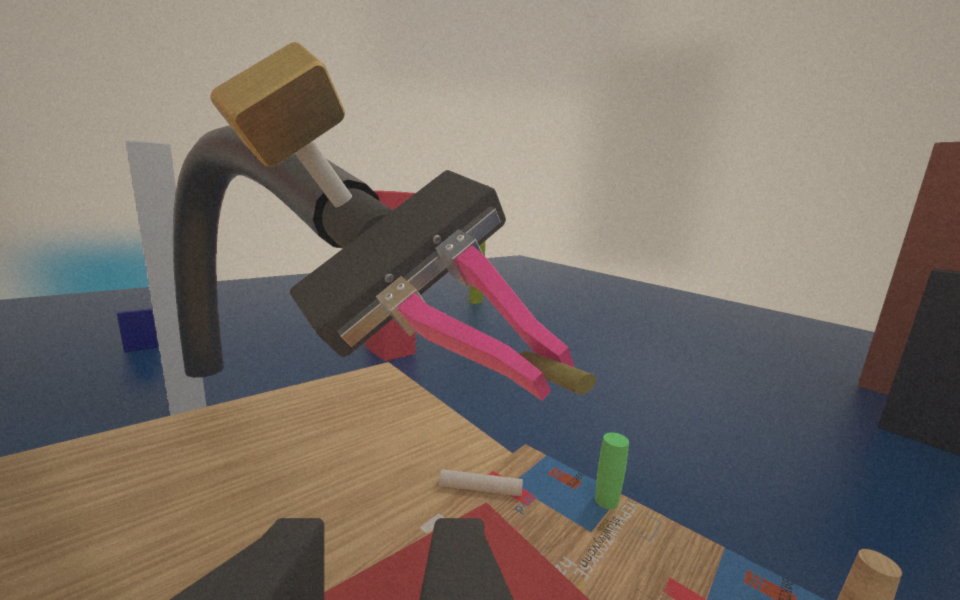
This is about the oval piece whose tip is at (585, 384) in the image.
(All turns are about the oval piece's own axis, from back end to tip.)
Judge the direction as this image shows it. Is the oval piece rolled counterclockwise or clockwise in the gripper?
clockwise
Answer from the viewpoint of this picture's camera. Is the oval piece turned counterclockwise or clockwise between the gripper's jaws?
clockwise
